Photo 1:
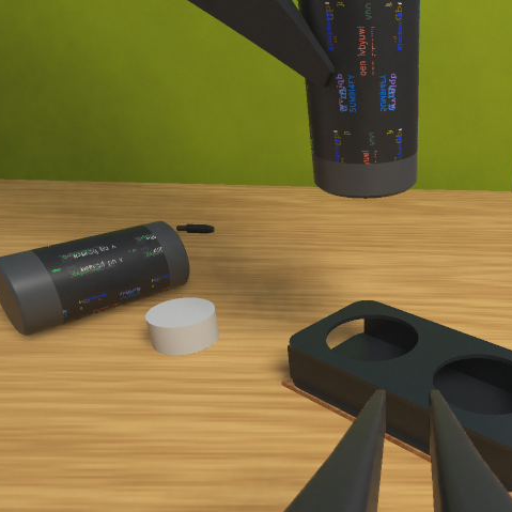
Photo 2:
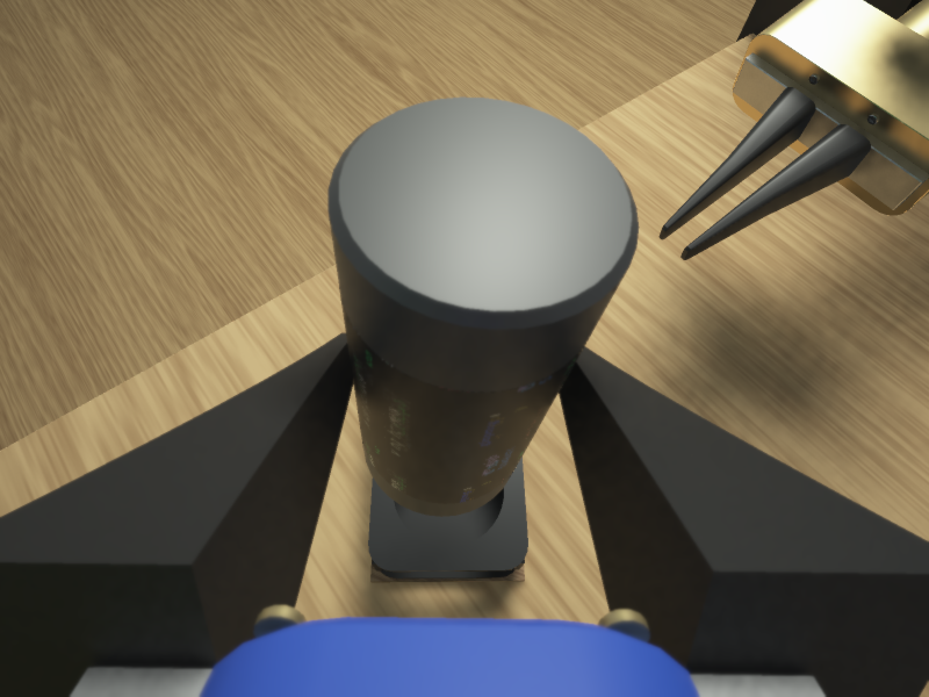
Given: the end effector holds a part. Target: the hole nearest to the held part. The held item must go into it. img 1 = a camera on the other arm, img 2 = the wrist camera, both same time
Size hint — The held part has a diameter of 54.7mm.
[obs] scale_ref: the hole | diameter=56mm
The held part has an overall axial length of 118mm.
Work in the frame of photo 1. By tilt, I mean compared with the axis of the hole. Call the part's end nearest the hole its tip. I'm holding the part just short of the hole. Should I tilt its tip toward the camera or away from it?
Toward the camera.
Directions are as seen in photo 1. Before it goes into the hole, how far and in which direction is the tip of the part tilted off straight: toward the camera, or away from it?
4° away from the camera
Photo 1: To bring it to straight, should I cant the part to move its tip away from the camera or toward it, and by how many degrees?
Tip toward the camera, 4°
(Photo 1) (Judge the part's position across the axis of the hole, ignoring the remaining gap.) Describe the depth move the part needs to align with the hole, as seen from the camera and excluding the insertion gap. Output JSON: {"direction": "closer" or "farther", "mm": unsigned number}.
{"direction": "closer", "mm": 8}
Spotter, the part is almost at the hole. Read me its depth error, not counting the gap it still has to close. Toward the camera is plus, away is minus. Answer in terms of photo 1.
-8 mm
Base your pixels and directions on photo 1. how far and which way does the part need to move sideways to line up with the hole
3 mm right
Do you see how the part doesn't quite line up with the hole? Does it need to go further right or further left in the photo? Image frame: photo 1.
It needs to go further right.
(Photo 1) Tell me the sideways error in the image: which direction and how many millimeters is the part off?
Left, 3 mm
